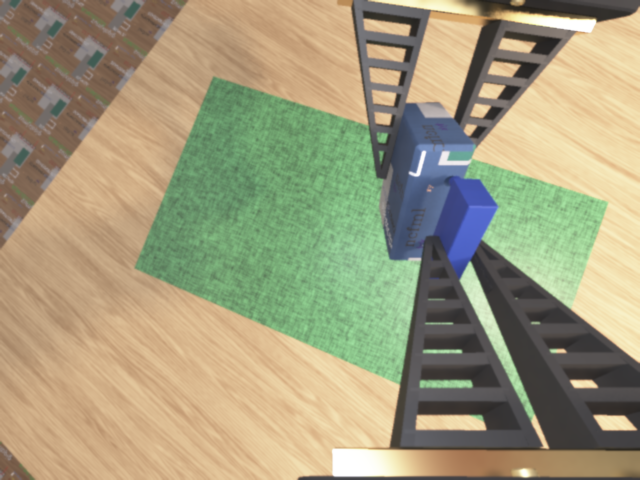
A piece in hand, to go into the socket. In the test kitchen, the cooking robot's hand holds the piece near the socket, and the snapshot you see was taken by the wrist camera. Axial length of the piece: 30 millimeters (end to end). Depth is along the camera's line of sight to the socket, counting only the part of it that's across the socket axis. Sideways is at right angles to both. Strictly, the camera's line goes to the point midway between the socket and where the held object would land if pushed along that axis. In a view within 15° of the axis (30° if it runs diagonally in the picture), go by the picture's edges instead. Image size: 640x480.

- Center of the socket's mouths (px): (437, 216)
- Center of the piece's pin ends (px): (441, 217)
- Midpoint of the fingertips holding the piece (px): (449, 238)
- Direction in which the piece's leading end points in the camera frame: [0.08, -0.68, 0.73]
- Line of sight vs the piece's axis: 42 degrees
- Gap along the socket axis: 3.5 mm
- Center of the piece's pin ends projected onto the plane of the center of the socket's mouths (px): (439, 212)
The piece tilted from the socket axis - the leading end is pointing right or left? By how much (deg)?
1 degree right
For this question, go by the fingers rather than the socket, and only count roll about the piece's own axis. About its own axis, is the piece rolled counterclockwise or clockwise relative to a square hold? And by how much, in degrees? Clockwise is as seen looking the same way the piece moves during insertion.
0 degrees
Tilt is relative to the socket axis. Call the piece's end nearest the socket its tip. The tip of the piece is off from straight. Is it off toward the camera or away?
away
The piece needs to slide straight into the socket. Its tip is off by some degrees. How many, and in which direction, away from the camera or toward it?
3 degrees, away from the camera.
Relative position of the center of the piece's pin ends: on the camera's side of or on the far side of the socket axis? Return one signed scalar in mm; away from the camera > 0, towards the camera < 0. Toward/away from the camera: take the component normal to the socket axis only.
-2.0
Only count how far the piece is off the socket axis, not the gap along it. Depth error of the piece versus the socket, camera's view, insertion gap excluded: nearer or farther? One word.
nearer
